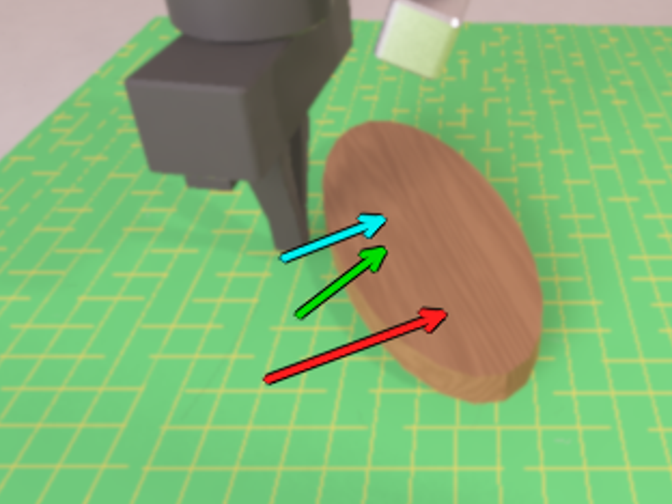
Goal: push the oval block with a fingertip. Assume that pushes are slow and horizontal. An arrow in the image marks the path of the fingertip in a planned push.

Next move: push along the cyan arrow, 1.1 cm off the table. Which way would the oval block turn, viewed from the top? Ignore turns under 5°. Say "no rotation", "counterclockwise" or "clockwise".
clockwise
